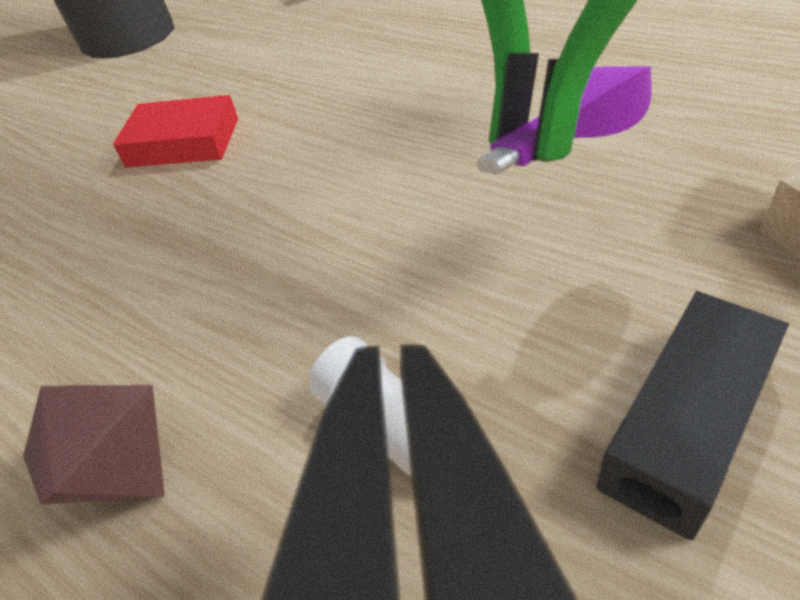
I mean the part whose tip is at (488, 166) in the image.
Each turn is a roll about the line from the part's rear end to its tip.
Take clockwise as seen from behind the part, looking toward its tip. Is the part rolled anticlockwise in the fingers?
no
